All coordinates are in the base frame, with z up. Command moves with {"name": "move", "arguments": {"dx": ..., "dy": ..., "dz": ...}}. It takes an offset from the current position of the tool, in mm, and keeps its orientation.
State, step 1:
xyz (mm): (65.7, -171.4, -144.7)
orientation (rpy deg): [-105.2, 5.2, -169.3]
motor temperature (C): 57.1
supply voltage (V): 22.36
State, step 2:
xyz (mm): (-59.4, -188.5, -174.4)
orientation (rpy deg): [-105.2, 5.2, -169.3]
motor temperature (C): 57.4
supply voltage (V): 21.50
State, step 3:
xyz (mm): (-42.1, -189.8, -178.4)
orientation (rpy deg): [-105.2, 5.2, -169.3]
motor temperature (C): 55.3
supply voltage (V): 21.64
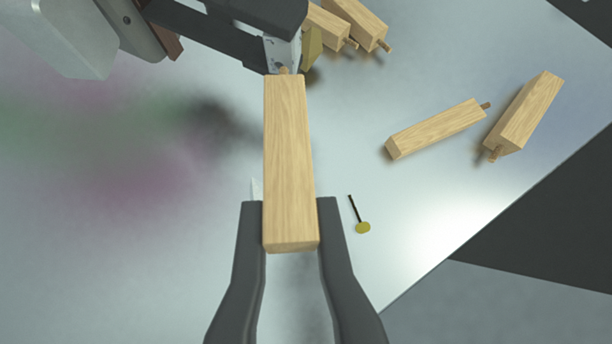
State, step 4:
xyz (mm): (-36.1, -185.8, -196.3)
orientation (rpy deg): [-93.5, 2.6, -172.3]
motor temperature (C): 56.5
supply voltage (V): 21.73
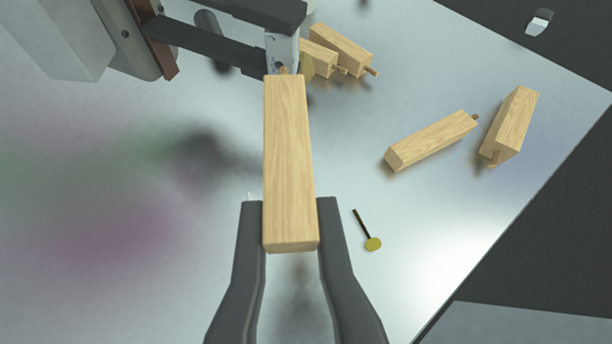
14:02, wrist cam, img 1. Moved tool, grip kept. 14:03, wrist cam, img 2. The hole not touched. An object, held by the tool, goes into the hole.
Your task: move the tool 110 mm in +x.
{"name": "move", "arguments": {"dx": 110.0, "dy": 0.0, "dz": 0.0}}

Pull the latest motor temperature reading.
56.5 C
